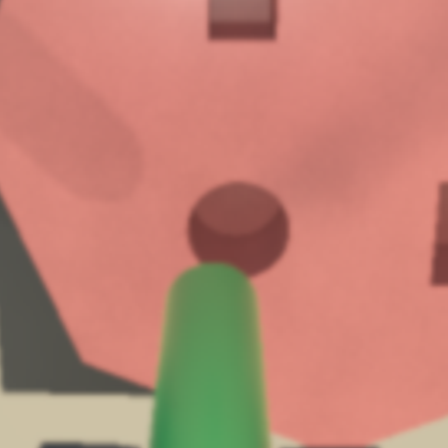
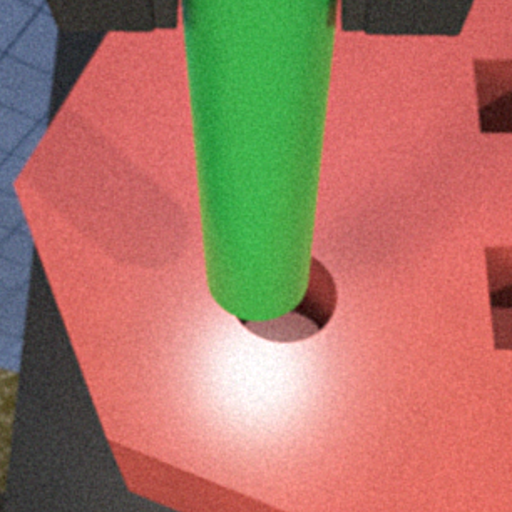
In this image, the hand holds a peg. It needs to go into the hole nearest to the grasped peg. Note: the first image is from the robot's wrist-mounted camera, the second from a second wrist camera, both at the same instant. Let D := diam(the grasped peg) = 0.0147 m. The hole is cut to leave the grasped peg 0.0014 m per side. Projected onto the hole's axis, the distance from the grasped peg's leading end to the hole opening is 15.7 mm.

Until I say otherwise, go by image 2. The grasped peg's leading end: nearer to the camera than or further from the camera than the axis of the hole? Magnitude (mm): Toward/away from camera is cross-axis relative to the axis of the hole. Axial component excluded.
Nearer, 6.4 mm

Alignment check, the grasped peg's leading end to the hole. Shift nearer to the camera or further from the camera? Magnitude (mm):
Further, 6.4 mm

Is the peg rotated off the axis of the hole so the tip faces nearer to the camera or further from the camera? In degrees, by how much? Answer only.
0°
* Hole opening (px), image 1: (238, 231)
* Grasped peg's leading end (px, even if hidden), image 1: (211, 301)
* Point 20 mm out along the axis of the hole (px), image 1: (240, 275)
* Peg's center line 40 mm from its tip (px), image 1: (210, 431)
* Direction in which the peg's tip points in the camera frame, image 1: [0.01, -0.39, 0.92]
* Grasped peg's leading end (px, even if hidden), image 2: (257, 282)
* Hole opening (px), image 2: (283, 295)
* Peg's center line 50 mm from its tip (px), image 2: (259, 33)
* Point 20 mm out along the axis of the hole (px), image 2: (287, 229)
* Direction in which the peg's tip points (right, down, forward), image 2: [-0.02, 0.39, 0.92]
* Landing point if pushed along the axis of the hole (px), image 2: (257, 329)
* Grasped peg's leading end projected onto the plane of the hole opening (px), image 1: (212, 265)
